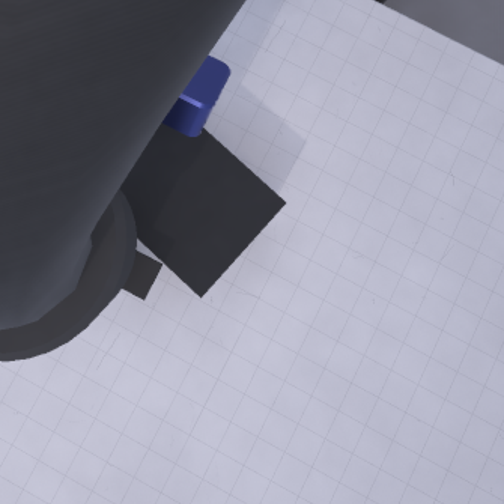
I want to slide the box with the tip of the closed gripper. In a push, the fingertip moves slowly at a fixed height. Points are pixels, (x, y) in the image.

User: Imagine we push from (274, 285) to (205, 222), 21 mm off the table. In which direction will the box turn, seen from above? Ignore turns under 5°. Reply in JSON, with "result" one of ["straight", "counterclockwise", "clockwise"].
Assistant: {"result": "straight"}
